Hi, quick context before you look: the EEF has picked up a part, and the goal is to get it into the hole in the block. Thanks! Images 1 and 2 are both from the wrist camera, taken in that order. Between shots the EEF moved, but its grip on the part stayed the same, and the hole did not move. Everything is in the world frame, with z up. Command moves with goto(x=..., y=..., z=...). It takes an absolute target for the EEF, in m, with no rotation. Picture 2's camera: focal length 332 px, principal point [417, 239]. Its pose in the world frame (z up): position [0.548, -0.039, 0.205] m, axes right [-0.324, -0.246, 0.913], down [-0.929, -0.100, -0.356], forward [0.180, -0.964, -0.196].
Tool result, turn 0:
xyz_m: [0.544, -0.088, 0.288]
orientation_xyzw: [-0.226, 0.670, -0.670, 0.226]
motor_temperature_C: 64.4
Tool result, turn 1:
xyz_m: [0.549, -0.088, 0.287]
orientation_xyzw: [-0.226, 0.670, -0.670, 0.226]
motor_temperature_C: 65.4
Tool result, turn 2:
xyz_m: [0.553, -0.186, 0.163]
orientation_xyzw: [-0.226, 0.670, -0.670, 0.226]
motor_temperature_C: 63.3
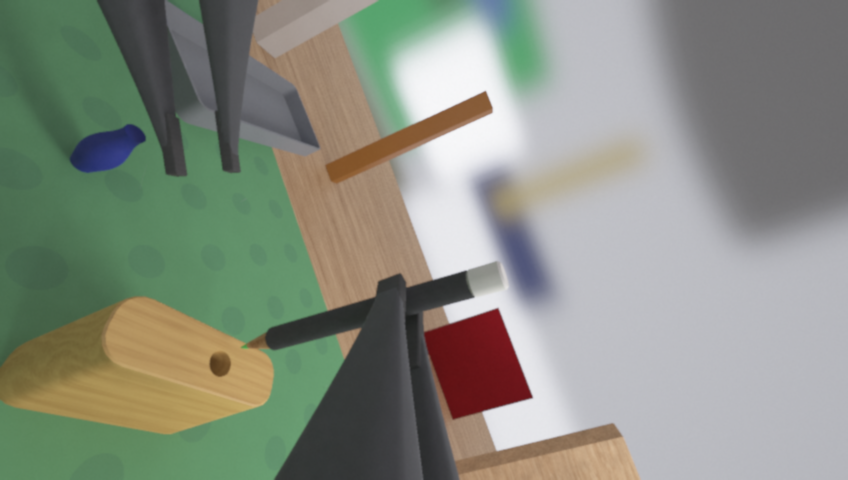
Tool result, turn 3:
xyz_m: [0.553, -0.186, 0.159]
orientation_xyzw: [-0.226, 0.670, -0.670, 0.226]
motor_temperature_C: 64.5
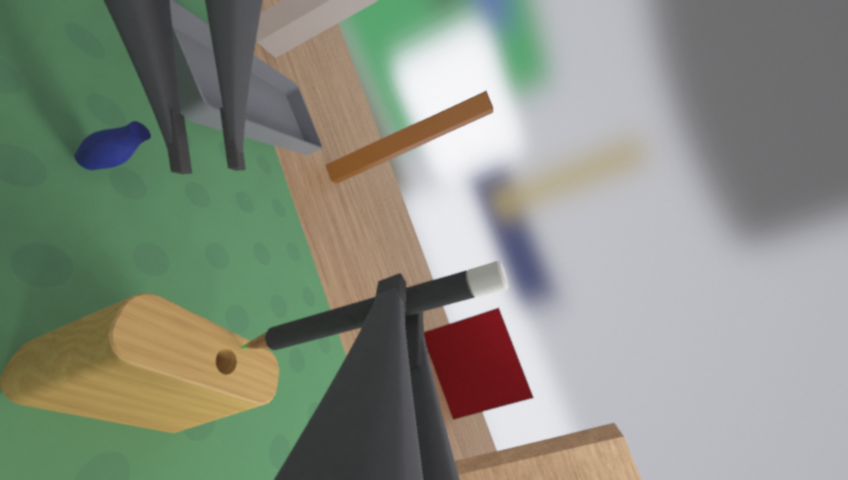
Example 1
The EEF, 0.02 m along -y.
goto(x=0.553, y=-0.206, z=0.159)
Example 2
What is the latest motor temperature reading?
64.5 C
